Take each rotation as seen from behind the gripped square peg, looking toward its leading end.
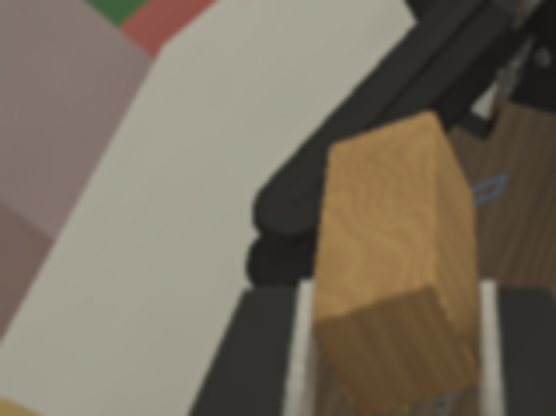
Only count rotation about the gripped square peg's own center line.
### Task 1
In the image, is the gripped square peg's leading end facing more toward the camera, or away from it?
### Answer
away

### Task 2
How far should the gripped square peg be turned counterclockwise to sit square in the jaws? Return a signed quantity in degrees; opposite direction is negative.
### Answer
-22
